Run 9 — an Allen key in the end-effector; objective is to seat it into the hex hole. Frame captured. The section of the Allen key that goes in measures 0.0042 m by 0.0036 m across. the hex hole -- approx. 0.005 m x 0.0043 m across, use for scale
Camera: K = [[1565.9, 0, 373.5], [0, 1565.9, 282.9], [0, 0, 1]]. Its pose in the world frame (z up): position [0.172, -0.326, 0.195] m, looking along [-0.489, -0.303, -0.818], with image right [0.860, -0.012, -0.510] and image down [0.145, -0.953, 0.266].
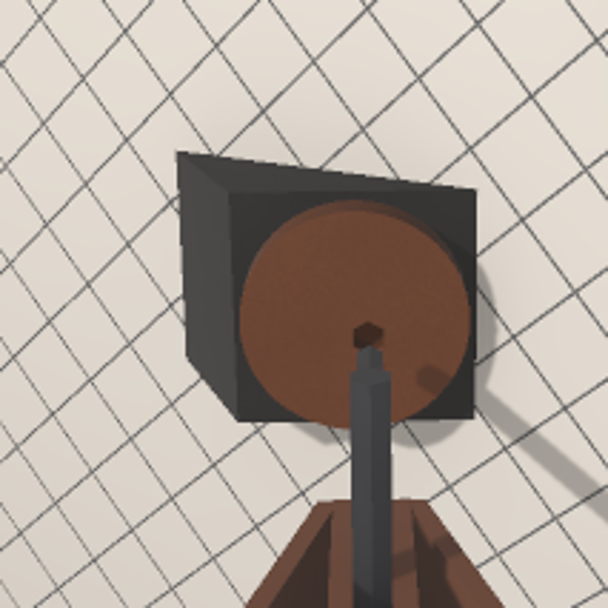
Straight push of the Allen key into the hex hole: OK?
Yes. It's lined up and straight, so push it straight in.
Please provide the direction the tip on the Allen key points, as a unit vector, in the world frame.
[-0.52, 0.00, -0.86]
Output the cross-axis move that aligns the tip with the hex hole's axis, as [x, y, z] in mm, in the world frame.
[-0.1, -0.1, 0.1]
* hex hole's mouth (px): [368, 338]
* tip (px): [369, 358]
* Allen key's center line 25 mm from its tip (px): [370, 429]
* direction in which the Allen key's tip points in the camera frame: [-0.01, -0.30, 0.95]
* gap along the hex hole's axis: 9 mm
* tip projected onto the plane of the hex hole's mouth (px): [369, 337]
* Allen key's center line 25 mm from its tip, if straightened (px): [370, 429]
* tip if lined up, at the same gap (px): [368, 359]
